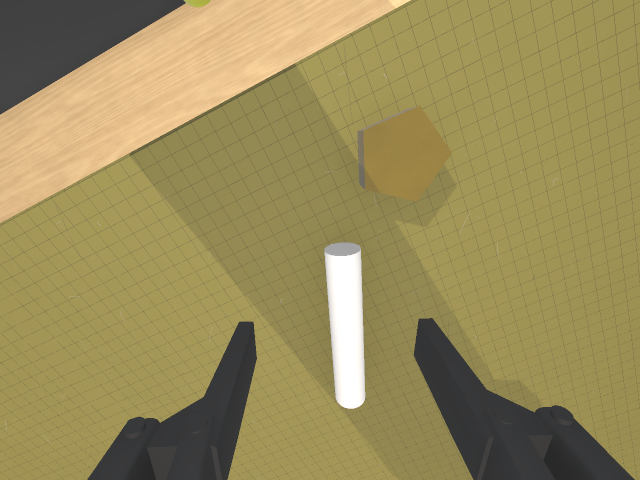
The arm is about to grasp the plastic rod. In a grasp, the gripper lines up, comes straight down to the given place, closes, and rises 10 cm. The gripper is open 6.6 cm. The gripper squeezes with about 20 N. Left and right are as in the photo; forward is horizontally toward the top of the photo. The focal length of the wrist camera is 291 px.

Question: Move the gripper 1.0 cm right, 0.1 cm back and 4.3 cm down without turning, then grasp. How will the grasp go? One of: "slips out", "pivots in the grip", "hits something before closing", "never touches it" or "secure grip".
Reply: never touches it
